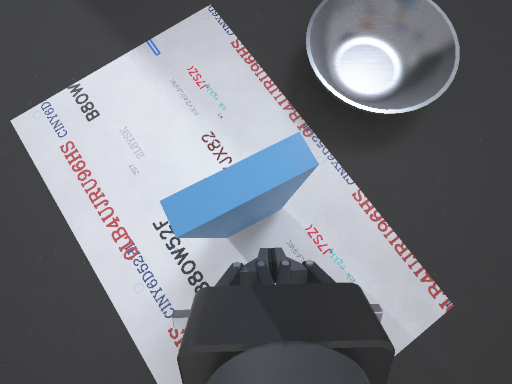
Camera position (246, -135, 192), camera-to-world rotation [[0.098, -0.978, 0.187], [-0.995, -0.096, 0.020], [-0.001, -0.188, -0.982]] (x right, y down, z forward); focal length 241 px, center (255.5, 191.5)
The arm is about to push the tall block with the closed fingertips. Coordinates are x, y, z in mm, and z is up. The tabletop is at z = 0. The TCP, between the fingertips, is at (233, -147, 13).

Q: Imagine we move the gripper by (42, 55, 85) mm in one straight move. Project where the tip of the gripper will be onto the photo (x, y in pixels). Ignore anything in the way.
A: (158, 157)

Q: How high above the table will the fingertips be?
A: 98 mm

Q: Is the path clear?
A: No

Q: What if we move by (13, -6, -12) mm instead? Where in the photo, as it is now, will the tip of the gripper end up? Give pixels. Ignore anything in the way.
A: (279, 240)

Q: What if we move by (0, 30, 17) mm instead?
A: (226, 256)

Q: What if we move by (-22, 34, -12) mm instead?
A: (222, 282)
